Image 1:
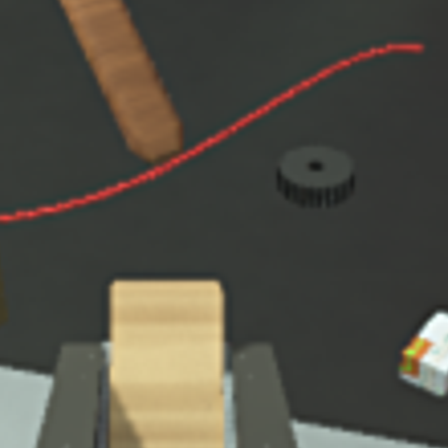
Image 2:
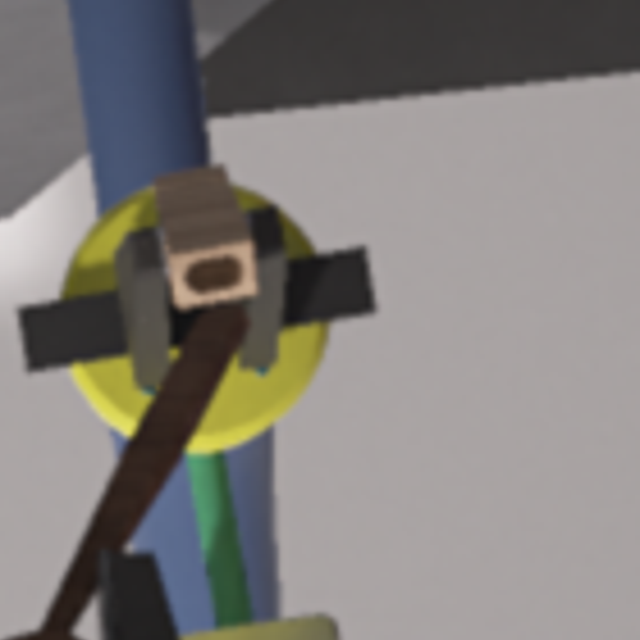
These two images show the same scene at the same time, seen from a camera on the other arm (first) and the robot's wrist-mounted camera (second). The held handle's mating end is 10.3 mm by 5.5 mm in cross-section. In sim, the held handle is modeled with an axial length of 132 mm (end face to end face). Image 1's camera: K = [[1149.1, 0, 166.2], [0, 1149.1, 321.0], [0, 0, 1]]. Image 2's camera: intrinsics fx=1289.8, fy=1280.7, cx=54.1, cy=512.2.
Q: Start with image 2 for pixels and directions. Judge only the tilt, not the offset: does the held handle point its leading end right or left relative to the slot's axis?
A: right
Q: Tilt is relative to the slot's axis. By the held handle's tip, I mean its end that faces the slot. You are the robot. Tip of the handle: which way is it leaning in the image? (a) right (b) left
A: a
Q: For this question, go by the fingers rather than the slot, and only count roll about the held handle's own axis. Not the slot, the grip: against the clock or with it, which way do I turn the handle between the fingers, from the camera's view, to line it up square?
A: with
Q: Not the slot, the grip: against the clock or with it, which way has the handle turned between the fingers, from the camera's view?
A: against
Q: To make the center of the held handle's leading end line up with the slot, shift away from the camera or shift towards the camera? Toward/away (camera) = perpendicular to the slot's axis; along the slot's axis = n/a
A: away
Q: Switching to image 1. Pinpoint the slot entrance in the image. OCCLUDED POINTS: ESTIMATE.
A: (166, 296)
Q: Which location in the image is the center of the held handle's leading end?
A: (166, 157)
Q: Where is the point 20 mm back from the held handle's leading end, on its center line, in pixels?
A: (122, 64)
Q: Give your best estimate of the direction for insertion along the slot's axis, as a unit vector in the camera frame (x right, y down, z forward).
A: [0.00, 0.94, -0.34]
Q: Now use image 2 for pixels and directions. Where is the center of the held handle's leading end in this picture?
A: (230, 312)
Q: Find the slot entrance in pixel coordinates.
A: (214, 274)
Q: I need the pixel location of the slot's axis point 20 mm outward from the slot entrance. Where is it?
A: (227, 318)
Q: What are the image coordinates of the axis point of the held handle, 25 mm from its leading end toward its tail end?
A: (191, 382)
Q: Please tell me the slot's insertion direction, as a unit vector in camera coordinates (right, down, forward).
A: [-0.02, -0.57, 0.82]
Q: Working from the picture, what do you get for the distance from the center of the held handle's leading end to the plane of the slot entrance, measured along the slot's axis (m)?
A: 0.0277
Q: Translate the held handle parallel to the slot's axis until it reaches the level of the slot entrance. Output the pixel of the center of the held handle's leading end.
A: (212, 252)
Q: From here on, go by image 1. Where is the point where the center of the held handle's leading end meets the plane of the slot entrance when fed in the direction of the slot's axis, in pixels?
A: (166, 308)
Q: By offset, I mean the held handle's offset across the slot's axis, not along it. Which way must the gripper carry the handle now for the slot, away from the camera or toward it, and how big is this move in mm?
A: Toward the camera, 5.1 mm.
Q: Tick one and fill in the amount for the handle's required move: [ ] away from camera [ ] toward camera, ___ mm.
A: Toward camera, 5.1 mm
